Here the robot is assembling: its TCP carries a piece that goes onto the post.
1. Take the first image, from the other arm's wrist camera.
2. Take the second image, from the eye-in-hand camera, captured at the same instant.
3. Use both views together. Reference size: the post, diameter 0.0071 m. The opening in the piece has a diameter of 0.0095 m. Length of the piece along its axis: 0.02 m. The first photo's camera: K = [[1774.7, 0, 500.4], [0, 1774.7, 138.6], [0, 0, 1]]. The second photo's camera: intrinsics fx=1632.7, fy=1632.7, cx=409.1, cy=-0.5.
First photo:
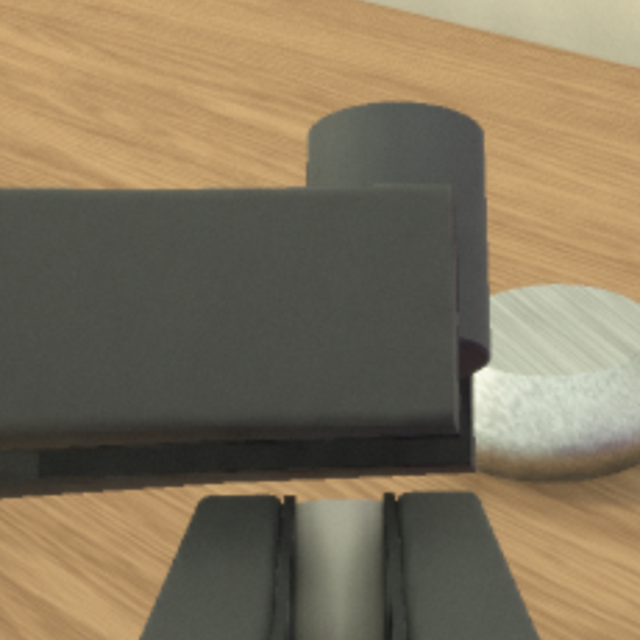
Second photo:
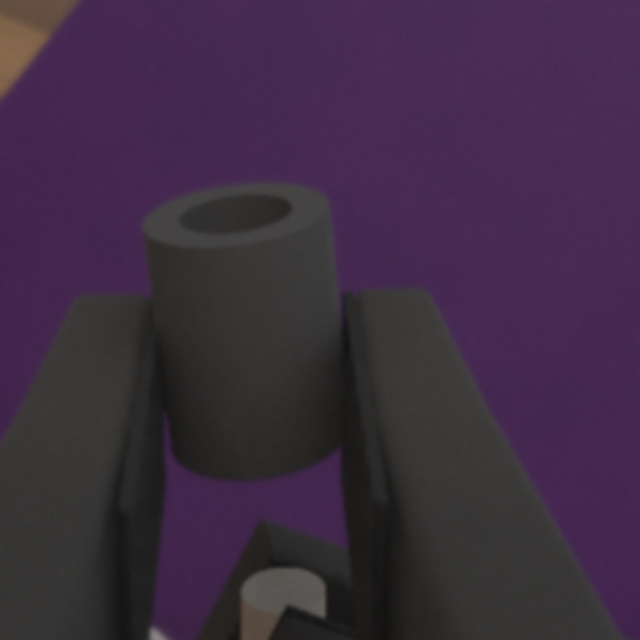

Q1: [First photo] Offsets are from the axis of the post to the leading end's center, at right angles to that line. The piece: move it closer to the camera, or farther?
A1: Closer
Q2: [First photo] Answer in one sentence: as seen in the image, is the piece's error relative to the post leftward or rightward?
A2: Its error is rightward.
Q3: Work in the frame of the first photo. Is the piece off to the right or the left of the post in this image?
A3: The right
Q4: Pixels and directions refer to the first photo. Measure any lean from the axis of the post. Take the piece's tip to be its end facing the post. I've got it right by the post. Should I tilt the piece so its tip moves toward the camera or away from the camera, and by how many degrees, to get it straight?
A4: Tip away from the camera, 6°
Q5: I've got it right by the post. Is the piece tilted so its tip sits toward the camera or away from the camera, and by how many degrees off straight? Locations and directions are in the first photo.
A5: Tip toward the camera, 6°
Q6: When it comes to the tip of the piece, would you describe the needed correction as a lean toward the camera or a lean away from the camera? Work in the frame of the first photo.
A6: Away
